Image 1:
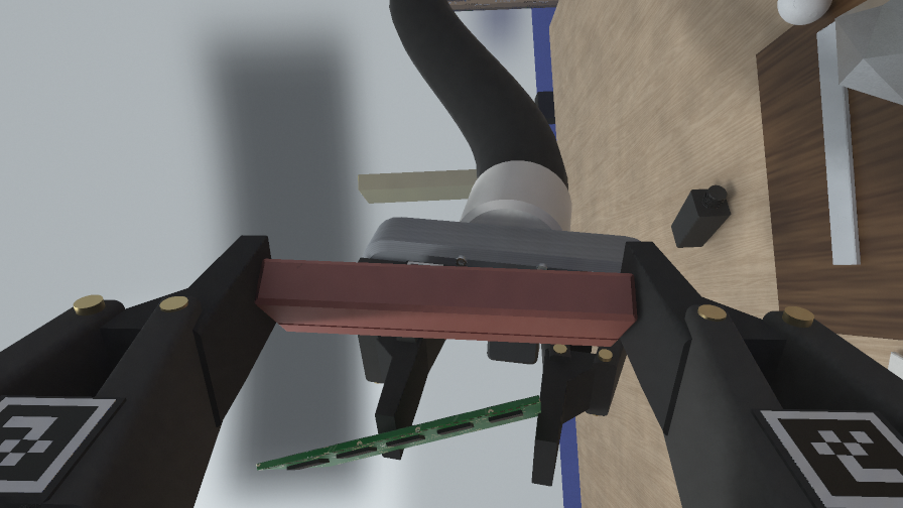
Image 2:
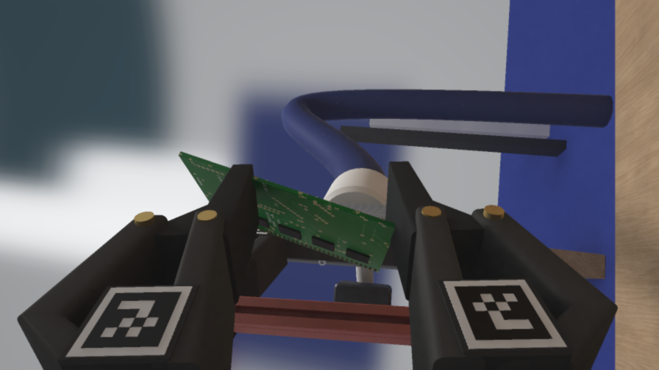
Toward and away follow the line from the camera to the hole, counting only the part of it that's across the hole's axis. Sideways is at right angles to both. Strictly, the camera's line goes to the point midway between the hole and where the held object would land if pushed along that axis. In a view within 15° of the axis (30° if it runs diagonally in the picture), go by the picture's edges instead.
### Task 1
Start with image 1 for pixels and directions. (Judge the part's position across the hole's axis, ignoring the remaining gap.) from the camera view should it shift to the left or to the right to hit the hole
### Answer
to the right
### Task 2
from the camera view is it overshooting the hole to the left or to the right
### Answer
to the left
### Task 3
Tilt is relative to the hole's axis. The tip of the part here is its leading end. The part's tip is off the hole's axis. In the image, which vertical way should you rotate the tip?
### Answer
Up
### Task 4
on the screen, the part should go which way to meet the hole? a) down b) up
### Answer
b
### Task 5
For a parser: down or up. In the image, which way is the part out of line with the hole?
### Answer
down
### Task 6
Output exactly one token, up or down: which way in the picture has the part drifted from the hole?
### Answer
down
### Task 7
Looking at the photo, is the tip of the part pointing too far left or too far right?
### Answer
It's pointing too far left.
